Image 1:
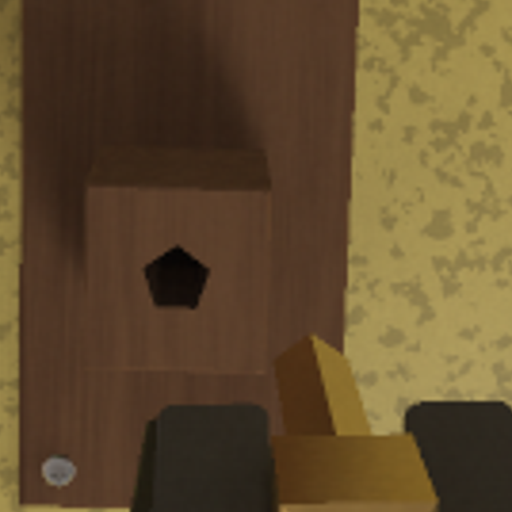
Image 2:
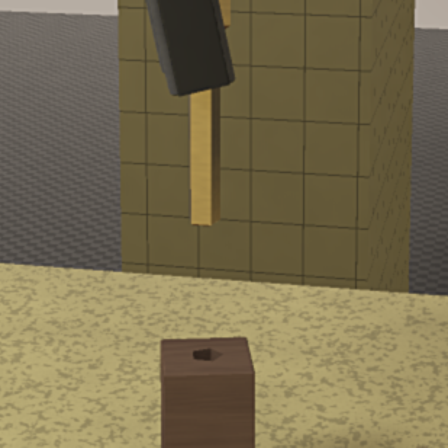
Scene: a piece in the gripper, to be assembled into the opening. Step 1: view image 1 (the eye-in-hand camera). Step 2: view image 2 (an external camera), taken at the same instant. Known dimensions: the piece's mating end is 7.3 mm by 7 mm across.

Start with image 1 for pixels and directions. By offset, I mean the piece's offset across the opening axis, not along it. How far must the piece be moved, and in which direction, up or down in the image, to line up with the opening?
2.0 mm up
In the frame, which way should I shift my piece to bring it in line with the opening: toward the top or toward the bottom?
top
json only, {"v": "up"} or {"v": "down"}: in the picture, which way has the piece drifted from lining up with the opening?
{"v": "down"}
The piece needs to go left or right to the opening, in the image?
Left
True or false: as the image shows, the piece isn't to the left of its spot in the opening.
True
